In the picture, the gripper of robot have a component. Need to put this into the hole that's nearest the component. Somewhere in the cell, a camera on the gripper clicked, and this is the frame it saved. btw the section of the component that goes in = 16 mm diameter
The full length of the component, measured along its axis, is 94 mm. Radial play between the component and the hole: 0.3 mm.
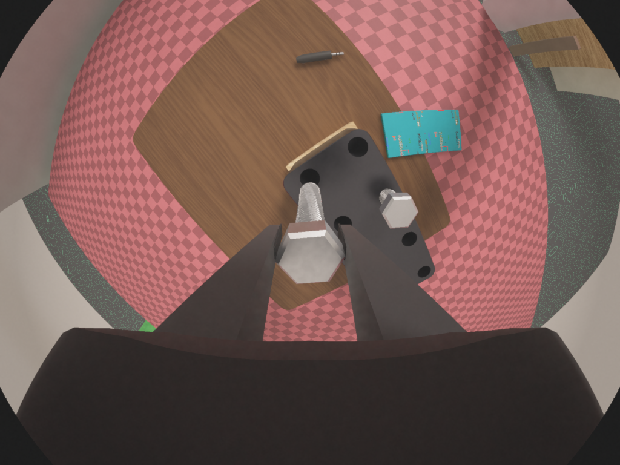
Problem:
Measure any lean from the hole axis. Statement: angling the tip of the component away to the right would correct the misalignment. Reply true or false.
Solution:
true
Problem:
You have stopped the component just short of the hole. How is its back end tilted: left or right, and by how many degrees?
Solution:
Right, 2.7°
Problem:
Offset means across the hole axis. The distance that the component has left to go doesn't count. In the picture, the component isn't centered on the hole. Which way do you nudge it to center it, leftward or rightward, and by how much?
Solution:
Leftward, 2 mm
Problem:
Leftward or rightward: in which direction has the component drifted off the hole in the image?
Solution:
Rightward
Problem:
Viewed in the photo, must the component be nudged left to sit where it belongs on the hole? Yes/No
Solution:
Yes
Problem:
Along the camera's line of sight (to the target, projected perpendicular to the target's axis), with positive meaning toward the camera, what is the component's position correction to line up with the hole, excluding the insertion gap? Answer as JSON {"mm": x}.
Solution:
{"mm": 8}
